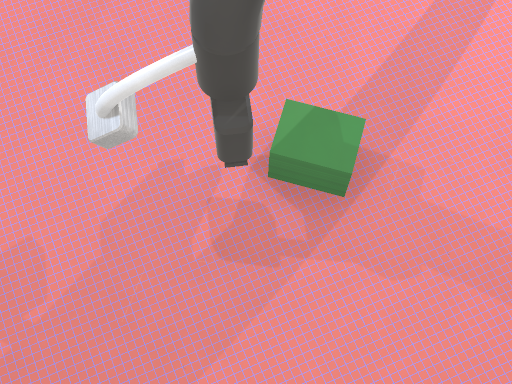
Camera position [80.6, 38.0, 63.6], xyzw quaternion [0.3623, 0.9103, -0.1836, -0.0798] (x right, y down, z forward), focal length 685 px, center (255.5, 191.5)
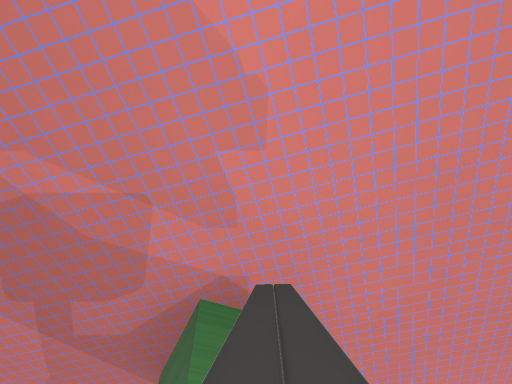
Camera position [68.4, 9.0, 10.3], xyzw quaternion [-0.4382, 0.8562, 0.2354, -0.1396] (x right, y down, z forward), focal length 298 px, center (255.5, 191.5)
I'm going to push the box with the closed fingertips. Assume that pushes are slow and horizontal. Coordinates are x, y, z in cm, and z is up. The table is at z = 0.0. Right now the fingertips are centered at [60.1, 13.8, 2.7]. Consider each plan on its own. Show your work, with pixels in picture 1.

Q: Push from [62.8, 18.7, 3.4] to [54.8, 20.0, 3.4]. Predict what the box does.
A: Center of mass: [315, 148]
Path: [244, 185] to [312, 143]
Looking along the push, its line passes 0.4 cm left of the center of mass.
The fingertip meets that side 40° from head-on, so it slides along it, and the force ends up left of the center of mass.
That turns it clockwise.
Answer: It slides, and turns clockwise by about 20° (seen from above).

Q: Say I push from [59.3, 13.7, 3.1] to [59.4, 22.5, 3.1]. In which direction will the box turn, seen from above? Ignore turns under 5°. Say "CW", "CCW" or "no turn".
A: Center of mass: [315, 148]
Path: [235, 130] to [297, 191]
Looking along the push, its line passes 4.6 cm right of the center of mass.
Pushing on the right turns it counterclockwise.
Answer: CCW
